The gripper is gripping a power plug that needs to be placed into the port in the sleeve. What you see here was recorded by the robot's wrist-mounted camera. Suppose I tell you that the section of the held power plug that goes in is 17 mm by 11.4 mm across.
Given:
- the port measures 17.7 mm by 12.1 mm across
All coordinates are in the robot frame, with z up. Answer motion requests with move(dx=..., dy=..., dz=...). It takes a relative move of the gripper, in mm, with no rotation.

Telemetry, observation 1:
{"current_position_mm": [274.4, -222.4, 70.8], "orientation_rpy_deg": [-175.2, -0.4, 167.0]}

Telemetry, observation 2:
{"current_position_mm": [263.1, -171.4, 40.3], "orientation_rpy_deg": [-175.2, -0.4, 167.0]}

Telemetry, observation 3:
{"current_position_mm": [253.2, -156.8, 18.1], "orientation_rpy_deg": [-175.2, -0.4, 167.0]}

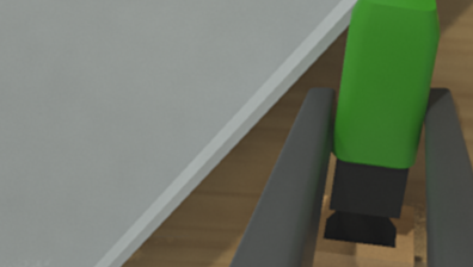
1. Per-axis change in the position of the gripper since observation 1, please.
[-21.2, 65.6, -52.7]
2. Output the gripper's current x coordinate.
253.2 mm
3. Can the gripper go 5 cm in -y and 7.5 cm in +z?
move(dx=0.0, dy=-50.0, dz=75.0)
